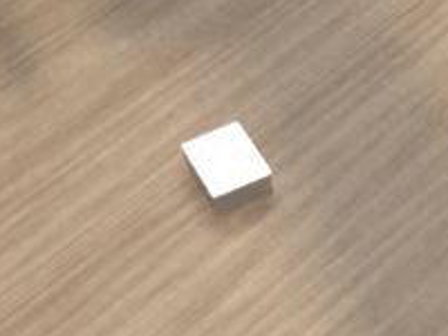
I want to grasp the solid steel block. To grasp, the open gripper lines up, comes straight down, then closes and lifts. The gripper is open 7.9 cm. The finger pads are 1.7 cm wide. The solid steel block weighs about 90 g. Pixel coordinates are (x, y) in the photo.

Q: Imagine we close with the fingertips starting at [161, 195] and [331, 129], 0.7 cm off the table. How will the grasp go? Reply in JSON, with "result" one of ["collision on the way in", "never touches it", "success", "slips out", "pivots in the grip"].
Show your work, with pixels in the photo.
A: Way in: clear.
The fingers overlap it by 0.6 cm from their tips.
Width at the pads: 2.5 cm
Once gripped, the pads press on it head-on.
Weight: about 90 g
Center of mass: [227, 169], 0.1 cm horizontally from the middle of where it's gripped
The pads can hold that.
Answer: {"result": "success"}
